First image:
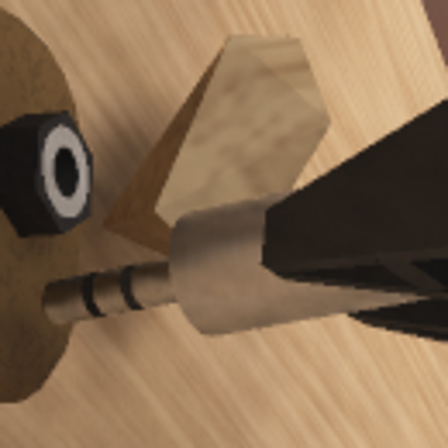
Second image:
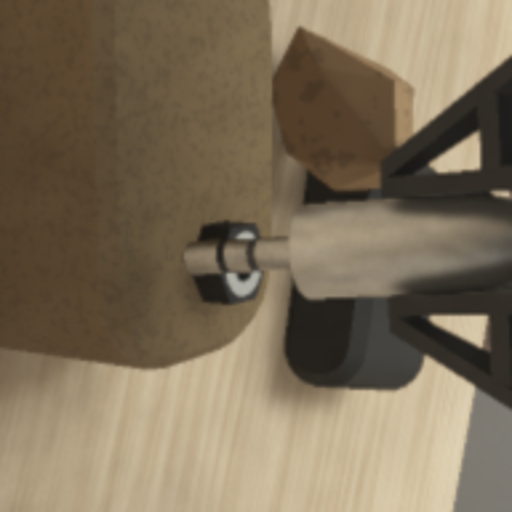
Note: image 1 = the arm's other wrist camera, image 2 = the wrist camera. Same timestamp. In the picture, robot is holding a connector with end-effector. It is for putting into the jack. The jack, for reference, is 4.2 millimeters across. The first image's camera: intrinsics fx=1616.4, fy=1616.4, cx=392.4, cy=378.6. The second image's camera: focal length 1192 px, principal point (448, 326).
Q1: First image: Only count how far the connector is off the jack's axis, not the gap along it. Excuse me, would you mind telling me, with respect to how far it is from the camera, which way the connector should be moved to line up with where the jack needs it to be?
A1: Farther from the camera
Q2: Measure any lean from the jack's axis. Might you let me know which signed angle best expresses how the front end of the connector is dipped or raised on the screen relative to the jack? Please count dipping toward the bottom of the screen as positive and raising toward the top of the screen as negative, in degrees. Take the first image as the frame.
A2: +7°
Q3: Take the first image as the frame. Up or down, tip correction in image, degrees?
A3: Up 7°
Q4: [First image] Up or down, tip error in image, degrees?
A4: Down 7°
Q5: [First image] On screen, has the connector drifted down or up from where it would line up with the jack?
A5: Down
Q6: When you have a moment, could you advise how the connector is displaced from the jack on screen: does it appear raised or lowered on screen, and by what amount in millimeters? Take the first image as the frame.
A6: Lowered, 10 mm
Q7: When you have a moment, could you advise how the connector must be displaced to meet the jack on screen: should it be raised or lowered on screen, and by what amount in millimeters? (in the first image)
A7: Raised, 10 mm
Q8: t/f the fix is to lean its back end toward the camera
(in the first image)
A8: false
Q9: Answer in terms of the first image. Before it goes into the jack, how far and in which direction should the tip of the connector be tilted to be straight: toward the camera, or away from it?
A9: 6° toward the camera
